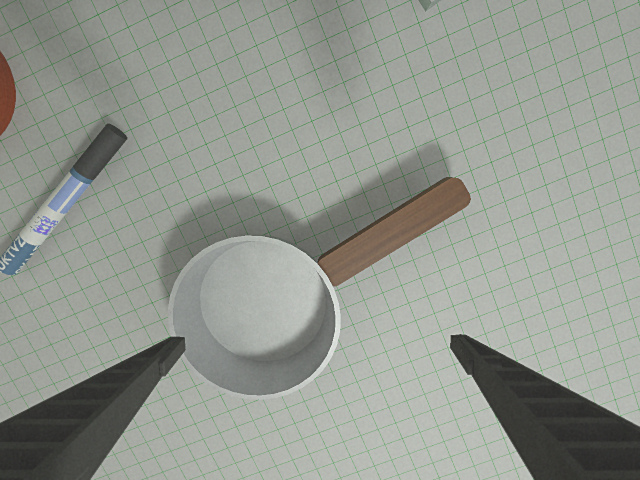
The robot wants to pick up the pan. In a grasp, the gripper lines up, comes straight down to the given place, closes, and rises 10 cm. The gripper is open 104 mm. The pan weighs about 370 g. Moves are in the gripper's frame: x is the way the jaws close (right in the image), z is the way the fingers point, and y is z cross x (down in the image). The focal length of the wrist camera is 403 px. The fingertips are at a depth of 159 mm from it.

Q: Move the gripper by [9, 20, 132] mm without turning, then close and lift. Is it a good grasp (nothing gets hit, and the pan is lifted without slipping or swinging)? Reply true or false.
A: false

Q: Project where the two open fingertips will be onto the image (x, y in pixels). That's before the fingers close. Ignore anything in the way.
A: [264, 289] and [407, 288]

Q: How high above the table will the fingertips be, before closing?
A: 24 mm

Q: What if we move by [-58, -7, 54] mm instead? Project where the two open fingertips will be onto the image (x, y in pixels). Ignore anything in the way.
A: [112, 286] and [308, 284]

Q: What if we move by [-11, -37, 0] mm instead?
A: [148, 252] and [423, 248]

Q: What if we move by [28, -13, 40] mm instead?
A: [269, 281] and [485, 278]

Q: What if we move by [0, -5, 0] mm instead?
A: [184, 331] and [450, 329]

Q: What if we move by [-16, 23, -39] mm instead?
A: [97, 466] and [430, 466]

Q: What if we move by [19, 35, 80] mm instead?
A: [267, 339] and [440, 337]
